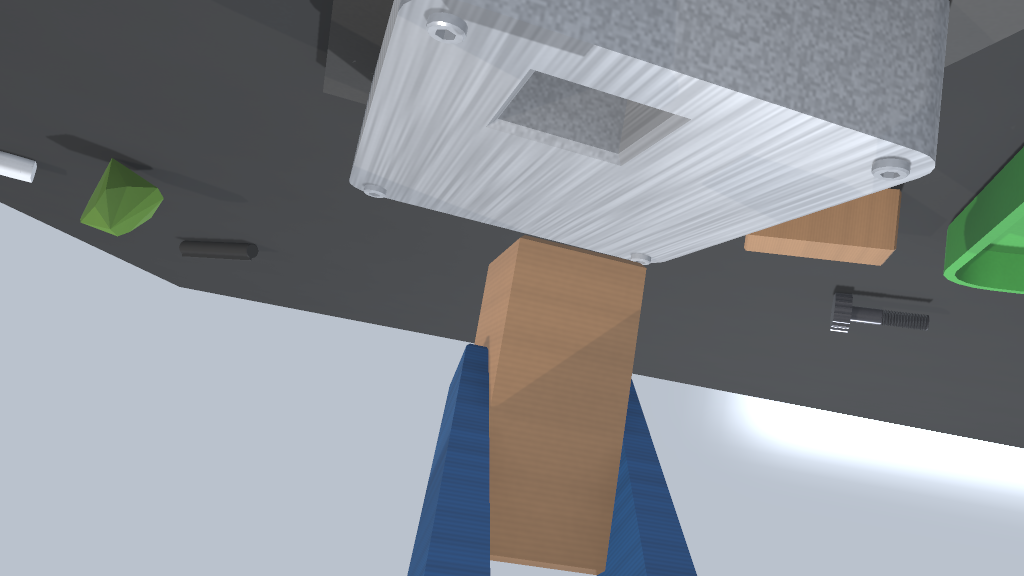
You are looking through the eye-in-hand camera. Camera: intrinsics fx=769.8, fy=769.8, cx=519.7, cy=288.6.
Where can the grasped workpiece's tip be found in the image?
(563, 261)
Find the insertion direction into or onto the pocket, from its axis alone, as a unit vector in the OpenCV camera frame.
[0.18, -0.97, 0.17]
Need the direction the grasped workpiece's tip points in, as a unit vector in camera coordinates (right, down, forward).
[0.17, -0.96, 0.21]
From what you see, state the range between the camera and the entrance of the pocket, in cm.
10.9 cm
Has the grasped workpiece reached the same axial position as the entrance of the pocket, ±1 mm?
no
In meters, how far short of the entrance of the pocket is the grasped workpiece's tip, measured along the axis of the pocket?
0.0221 m
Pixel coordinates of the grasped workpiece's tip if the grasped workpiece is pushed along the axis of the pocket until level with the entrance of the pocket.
(594, 89)
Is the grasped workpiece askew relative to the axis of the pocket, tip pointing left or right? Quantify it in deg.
1 degree left
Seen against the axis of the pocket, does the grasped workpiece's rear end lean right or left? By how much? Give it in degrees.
1 degree right
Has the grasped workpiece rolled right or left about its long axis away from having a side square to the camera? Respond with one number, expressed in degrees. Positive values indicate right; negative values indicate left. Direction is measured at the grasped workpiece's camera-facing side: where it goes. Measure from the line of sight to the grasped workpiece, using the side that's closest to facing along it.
16
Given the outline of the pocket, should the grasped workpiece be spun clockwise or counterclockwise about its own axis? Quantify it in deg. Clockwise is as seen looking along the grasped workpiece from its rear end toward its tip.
2 degrees clockwise
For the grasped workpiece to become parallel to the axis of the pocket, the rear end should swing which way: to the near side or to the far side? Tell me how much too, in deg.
2 degrees to the far side
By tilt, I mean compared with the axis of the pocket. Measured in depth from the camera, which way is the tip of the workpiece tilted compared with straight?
Away from the camera
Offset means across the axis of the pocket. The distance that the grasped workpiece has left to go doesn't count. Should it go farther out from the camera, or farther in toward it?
Farther out from the camera, 11.2 mm.
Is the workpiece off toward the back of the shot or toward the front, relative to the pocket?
Toward the front
